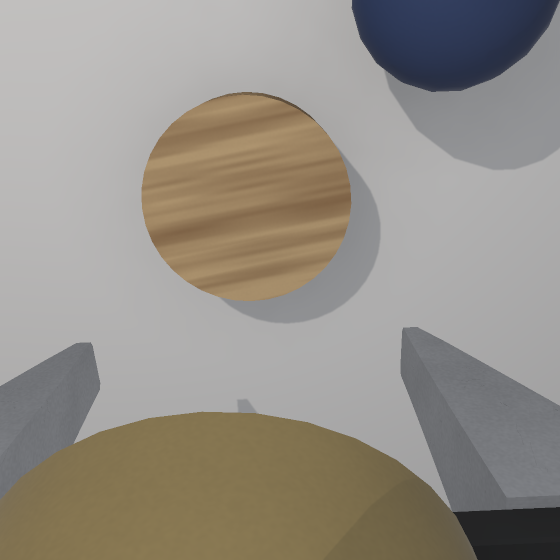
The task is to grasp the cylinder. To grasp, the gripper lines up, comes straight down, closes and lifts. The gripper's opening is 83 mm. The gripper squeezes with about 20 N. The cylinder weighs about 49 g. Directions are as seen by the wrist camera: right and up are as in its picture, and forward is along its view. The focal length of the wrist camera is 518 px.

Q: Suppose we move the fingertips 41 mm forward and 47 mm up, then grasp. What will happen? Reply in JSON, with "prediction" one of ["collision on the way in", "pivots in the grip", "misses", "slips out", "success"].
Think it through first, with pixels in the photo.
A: Open fingertips: [136, 212] and [372, 201]
Their height above the table: 10 mm
Way in: clear.
The fingers overlap it by 13 mm from their tips.
Width at the pads: 67 mm
Once gripped, the pads press on it head-on.
Weight: about 49 g
Center of mass: [248, 197], 4 mm horizontally from the middle of where it's gripped
The pads can hold that.
Answer: {"prediction": "success"}
